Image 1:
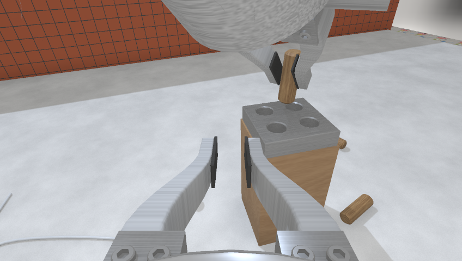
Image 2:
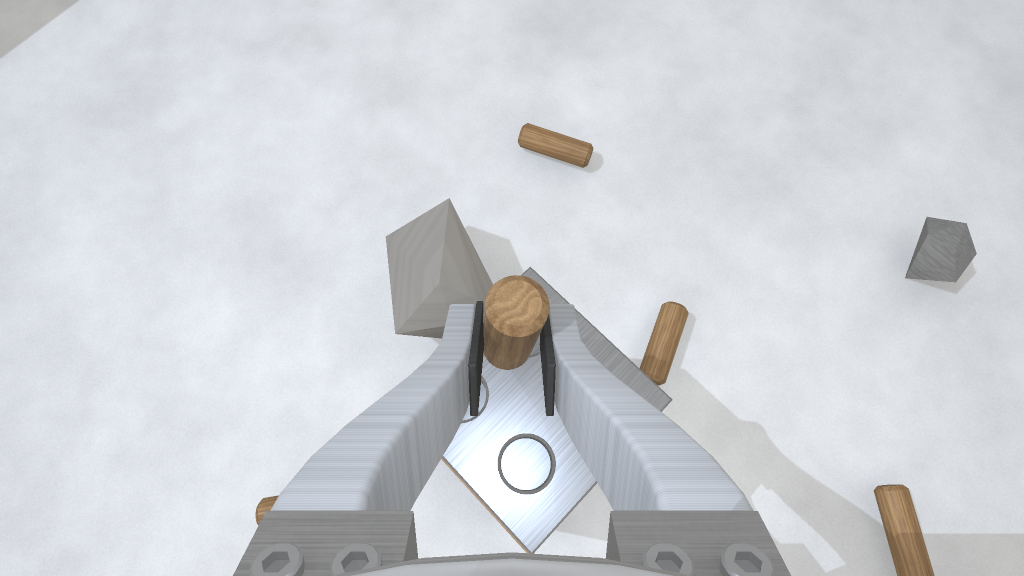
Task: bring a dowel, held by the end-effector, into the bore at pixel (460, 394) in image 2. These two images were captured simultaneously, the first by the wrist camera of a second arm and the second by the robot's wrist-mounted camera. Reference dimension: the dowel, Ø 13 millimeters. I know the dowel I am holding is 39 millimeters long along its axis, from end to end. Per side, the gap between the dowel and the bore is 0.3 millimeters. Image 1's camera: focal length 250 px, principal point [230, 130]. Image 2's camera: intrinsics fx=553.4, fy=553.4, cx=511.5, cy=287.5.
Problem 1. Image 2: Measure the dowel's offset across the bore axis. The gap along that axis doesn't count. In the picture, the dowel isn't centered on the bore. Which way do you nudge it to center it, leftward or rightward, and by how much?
Leftward, 12.3 mm
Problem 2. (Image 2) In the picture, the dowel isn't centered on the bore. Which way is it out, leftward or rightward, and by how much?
Rightward, 12.3 mm
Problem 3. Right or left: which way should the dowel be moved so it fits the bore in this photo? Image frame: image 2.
left
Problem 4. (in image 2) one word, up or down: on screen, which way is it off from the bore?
up
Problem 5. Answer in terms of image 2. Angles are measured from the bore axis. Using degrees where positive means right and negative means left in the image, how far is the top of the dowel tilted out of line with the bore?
3.8°
